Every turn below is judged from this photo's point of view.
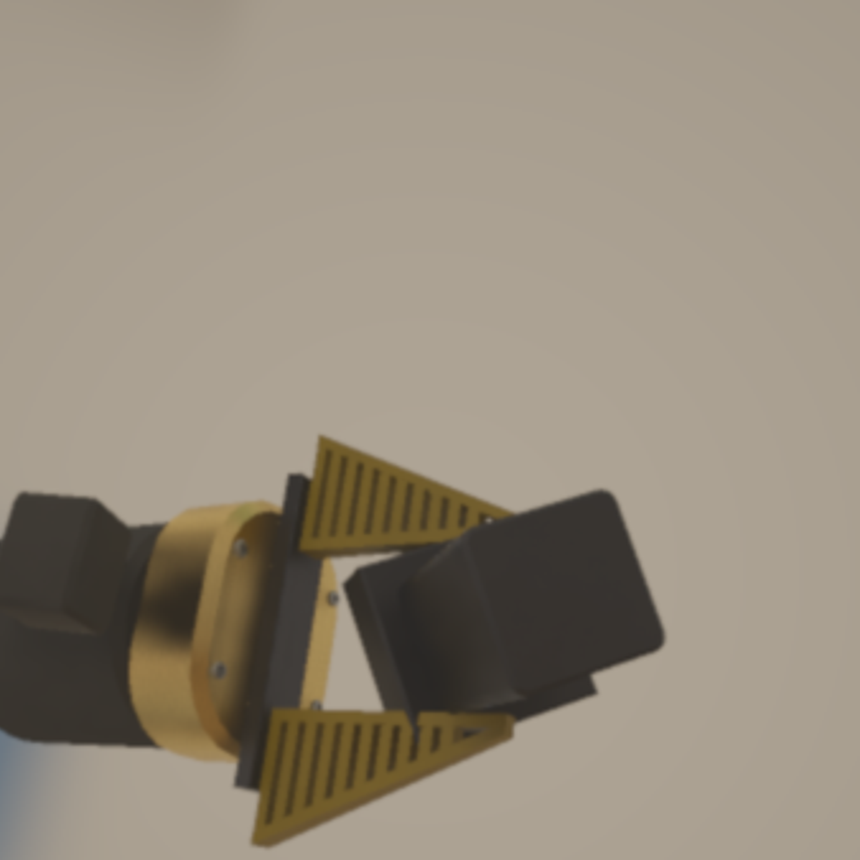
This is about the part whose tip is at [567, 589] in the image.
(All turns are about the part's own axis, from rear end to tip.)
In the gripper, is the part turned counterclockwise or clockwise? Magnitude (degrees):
28 deg counterclockwise
